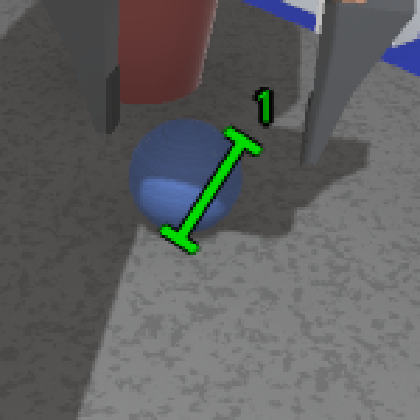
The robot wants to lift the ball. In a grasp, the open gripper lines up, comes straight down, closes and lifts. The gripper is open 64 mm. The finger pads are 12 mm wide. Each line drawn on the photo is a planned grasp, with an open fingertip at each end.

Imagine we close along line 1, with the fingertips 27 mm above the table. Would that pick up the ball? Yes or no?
No
